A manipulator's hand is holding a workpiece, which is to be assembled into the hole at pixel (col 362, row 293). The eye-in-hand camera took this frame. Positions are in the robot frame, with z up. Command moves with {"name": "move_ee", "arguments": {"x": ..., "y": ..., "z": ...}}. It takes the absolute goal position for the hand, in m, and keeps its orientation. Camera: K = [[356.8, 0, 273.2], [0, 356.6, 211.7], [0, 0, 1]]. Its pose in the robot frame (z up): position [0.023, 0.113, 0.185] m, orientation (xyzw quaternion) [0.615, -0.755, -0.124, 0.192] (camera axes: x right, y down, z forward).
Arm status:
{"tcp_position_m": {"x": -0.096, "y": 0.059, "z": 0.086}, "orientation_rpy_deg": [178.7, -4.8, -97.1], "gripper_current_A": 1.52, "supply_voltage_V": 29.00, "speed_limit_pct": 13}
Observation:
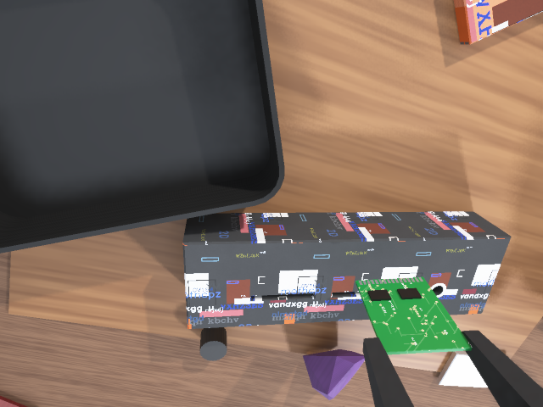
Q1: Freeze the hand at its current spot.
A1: {"name": "move_ee", "arguments": {"x": -0.096, "y": 0.059, "z": 0.086}}
